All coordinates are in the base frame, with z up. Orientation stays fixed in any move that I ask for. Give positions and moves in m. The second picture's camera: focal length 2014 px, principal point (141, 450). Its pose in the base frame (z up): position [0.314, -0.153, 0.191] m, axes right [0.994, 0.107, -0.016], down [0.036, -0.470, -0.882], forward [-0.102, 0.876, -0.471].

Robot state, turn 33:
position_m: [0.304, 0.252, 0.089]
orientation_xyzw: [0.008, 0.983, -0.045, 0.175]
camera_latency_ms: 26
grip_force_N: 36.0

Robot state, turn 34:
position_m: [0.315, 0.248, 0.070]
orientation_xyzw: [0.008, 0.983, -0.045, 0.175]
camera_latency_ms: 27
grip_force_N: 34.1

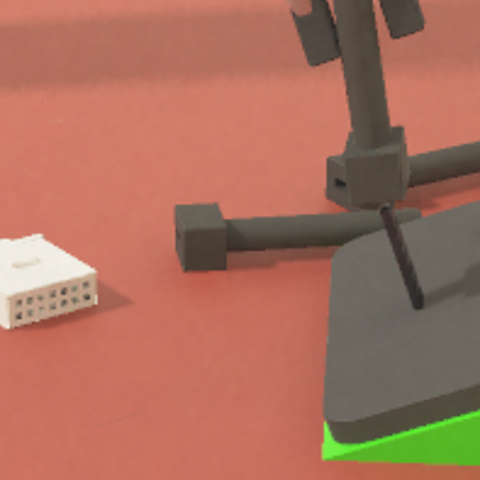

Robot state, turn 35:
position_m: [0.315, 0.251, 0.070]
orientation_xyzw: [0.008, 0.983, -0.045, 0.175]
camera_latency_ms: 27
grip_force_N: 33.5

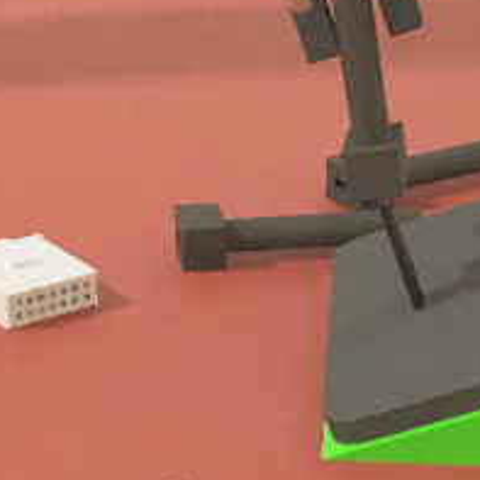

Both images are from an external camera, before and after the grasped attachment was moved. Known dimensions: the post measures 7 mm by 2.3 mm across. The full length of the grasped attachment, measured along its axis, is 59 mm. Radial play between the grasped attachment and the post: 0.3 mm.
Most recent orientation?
[0.008, 0.983, -0.045, 0.175]
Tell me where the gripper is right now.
[0.315, 0.251, 0.070]
